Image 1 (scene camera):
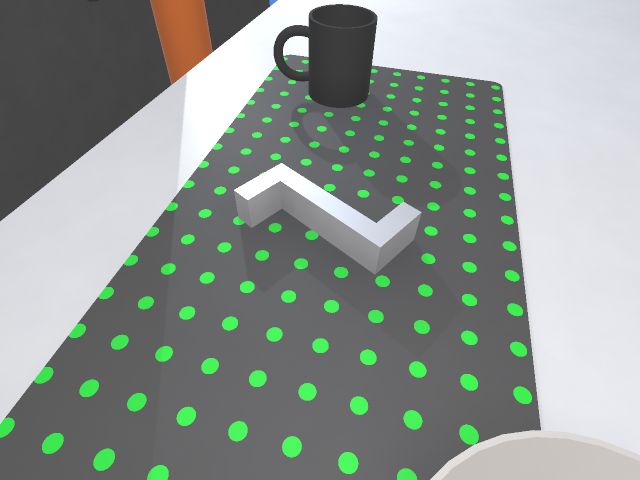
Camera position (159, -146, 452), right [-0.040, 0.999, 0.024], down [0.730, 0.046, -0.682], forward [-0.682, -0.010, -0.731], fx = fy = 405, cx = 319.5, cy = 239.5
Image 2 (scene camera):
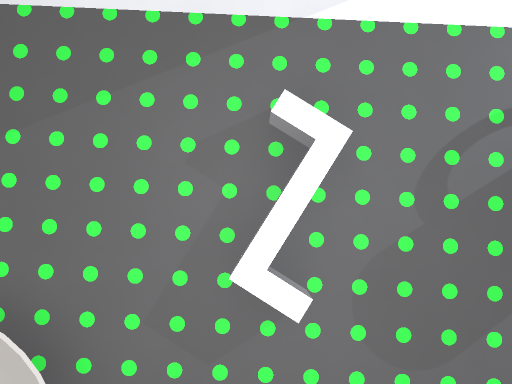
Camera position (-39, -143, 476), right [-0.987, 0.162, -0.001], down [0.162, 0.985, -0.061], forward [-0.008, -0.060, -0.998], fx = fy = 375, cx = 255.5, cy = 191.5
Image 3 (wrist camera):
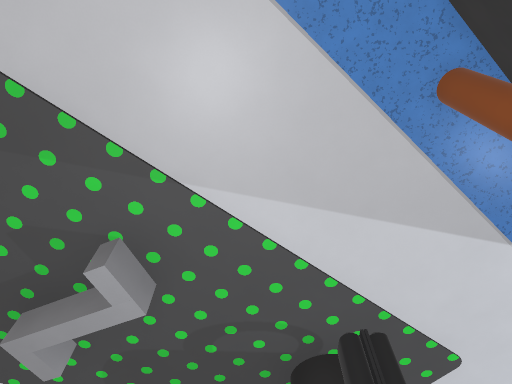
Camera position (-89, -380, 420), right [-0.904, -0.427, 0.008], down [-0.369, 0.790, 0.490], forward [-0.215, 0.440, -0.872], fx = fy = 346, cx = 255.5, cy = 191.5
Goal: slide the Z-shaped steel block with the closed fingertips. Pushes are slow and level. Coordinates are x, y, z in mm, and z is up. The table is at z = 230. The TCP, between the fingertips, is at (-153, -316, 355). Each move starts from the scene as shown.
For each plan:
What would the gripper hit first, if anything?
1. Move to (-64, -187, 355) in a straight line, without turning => Nothing
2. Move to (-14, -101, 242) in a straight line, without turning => The Z-shaped steel block
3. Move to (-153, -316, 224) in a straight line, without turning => The table
